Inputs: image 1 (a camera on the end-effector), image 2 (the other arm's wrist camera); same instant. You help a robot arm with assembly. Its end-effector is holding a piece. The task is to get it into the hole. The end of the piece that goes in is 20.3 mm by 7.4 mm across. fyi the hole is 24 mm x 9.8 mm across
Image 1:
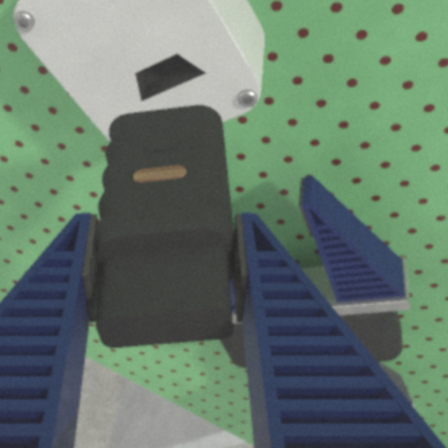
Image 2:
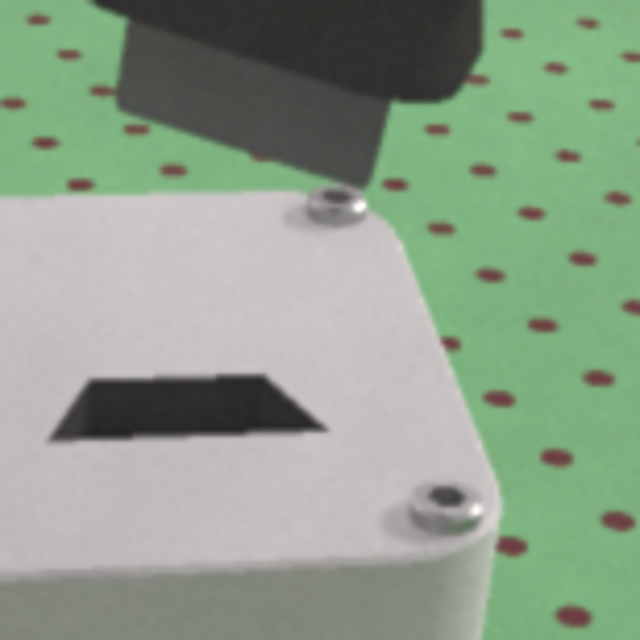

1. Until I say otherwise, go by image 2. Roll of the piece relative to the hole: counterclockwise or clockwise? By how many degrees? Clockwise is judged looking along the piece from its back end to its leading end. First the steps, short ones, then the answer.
Across its leading end, its midline runs from [138, 98] to [368, 172]
Matched to the hole, that would run from [133, 117] to [369, 152]
So it's rolled about 23° clockwise
Final answer: Clockwise, 23°
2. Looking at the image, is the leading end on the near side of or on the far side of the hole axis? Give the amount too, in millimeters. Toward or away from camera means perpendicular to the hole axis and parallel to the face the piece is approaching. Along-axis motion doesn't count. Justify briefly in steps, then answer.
Image 2: leading end at [252, 135], hole at [183, 406]
Image 1: leading end at [168, 123], hole at [164, 75]
Let g be the gap along the axis, d the offset away from image 2's camera, and s the offset to the right in image 2
s ≈ 4.8 mm
In image 2 it looks 19.9 mm out along the axis: 0.86 g + 0.51 d - 0.01 s = 19.9
In image 1 it looks 11.9 mm out along the axis: 0.59 g - 0.65 d - 0.48 s = 11.9
Solving: g = 23.5 mm, d = -0.5 mm
Final answer: Near side, 0.5 mm
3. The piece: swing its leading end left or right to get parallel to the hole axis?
Right
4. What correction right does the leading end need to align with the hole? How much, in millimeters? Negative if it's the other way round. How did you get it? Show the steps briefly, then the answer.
Leading end at [252, 135], hole at [183, 406]
Gap along the axis ≈ 23.5 mm
Pushed straight in, it lands at [240, 413]
Its miss has a component of 57.4 px right
Scale that way ≈ 11.84 px/mm
Offset = 57.4 / 11.84 = 4.8 mm
Final answer: -4.8
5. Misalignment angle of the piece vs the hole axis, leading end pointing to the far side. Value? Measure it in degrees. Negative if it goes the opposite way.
-1
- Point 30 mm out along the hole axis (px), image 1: [147, 140]
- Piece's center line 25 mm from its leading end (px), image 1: [167, 182]
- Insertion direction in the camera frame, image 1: [0.14, -0.73, 0.67]
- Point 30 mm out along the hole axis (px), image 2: [191, 41]
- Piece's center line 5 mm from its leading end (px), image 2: [266, 69]
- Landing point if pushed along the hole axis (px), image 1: [180, 73]
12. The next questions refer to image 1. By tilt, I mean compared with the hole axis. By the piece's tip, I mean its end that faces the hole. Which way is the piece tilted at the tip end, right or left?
Left
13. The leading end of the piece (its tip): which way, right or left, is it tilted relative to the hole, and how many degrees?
Left, 7°
